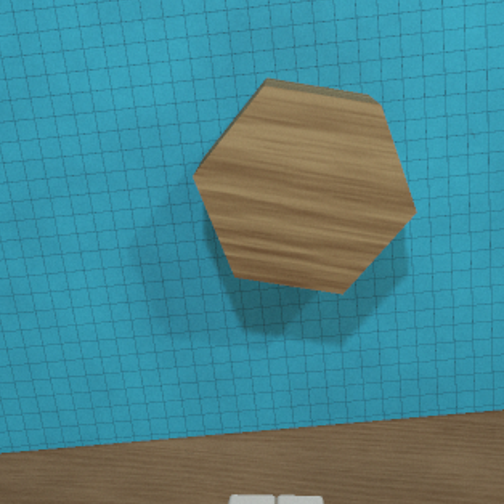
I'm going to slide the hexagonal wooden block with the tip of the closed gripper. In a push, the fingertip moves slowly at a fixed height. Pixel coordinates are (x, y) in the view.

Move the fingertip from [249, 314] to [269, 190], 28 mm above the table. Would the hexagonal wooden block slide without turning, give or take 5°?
No.

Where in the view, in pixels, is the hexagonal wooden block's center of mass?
[303, 182]
